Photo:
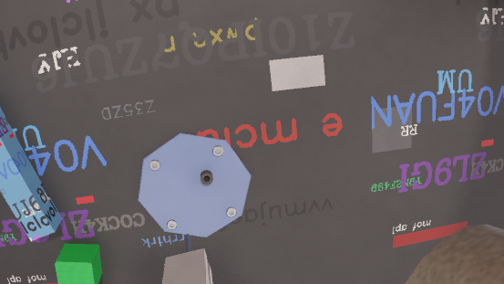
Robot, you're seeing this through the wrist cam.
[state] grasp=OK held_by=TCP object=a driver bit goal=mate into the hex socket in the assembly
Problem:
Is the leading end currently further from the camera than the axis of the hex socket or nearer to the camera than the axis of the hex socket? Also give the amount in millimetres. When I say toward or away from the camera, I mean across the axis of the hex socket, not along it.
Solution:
Further, 7.4 mm
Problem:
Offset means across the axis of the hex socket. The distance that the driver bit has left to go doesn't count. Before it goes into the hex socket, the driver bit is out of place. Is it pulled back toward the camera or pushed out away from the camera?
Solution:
Pushed out
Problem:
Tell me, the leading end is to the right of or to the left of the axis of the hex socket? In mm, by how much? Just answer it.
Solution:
Left, 12.2 mm
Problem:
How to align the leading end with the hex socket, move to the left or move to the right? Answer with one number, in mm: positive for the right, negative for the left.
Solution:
12.2
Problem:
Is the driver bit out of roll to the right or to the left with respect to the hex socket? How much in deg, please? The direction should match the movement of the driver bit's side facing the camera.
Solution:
Hard to tell from this view: somewhere between 20° left and 25° right. I'd look again from closer, or from another side.
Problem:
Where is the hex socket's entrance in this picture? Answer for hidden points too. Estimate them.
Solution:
(206, 179)
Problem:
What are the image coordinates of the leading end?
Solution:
(187, 236)
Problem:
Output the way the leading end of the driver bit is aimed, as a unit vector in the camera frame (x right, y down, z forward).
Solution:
[0.00, -0.39, 0.92]
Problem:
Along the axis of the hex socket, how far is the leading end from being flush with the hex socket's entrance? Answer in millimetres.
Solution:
55.1 mm
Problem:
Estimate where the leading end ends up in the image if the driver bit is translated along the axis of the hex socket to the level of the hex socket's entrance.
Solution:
(187, 191)
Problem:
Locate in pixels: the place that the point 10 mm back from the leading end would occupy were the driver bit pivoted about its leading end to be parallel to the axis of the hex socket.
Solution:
(187, 247)
